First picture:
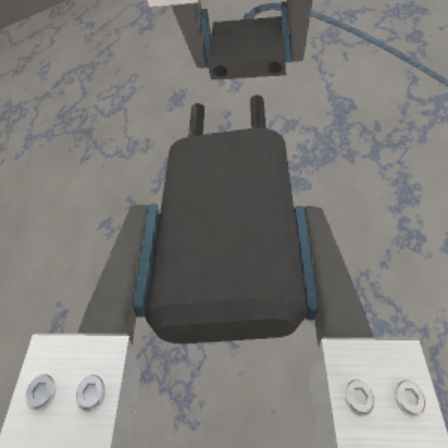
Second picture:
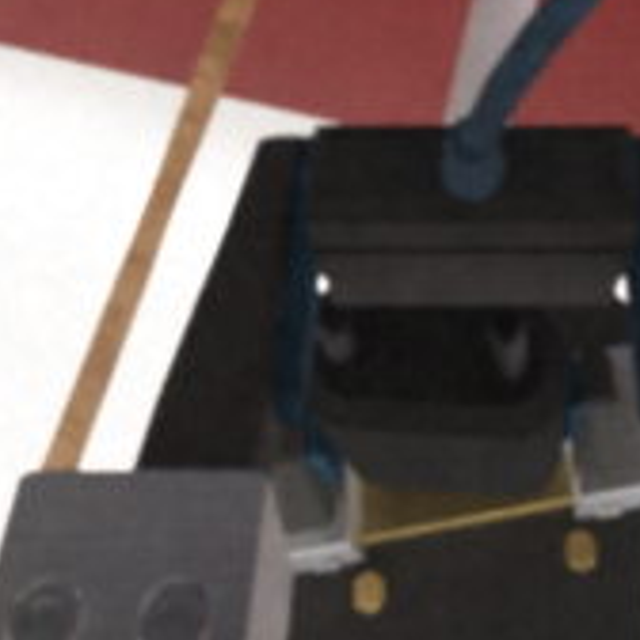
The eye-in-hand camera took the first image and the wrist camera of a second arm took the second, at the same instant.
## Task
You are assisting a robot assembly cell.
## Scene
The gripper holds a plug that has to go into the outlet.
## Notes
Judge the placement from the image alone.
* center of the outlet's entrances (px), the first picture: [247, 69]
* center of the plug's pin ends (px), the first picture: [227, 102]
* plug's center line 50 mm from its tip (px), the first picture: [225, 265]
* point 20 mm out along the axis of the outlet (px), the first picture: [246, 113]
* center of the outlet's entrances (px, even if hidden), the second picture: [472, 261]
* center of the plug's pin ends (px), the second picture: [418, 319]
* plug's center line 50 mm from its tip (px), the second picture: [448, 416]
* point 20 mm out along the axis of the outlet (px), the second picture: [472, 313]
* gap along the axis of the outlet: 16.5 mm
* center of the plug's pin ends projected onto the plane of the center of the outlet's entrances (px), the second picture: [411, 276]
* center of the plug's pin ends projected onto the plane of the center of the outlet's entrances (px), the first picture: [229, 67]
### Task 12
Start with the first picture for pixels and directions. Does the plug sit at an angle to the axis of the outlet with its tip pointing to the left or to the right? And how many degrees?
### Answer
left, 3°
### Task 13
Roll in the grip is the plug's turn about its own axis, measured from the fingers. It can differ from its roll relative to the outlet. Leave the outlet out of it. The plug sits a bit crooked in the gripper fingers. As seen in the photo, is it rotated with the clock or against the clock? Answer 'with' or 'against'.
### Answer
against
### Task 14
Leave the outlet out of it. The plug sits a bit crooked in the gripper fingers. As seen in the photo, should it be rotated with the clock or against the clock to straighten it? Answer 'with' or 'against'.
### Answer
with
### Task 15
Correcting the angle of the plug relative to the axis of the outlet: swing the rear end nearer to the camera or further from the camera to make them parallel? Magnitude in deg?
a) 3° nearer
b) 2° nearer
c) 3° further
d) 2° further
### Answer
d
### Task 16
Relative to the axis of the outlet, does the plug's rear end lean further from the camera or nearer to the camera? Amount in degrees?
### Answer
nearer, 2°
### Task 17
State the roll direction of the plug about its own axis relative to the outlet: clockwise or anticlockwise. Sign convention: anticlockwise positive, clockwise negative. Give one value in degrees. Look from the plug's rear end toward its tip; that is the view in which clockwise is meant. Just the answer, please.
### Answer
3
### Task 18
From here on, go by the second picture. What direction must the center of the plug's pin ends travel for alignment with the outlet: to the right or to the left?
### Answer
right
